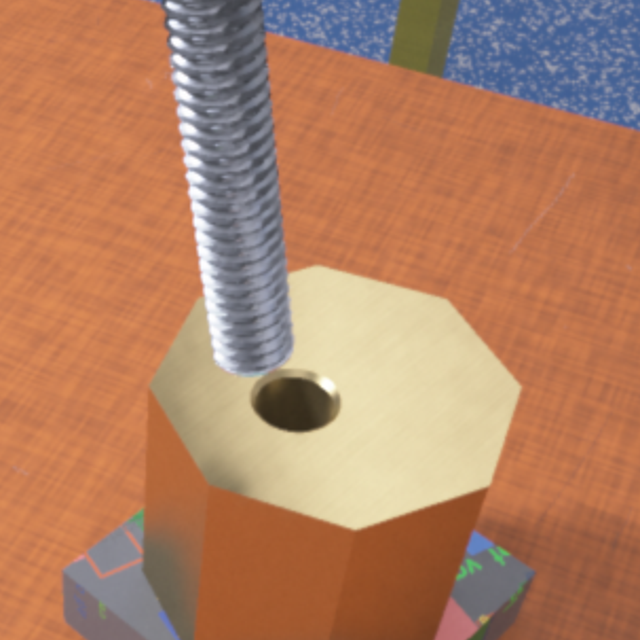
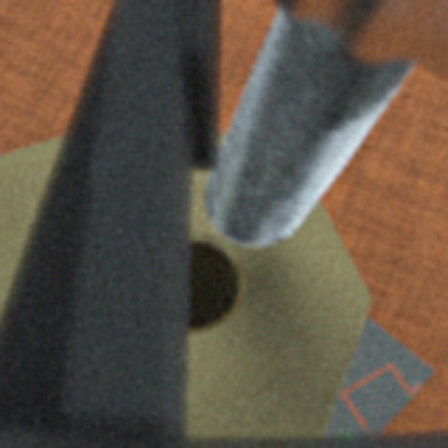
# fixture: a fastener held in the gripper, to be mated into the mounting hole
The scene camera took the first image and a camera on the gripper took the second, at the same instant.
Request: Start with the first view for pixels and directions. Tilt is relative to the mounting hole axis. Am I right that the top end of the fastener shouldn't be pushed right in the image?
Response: No

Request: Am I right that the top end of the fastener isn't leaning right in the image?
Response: Yes

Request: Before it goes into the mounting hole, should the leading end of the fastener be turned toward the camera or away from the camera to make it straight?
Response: away

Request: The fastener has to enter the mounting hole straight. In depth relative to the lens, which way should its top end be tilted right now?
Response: Toward the lens

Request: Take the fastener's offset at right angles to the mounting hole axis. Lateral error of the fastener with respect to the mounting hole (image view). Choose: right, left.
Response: Left

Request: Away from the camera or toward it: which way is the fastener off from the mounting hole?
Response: toward

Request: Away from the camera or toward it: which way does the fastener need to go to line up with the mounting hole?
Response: away
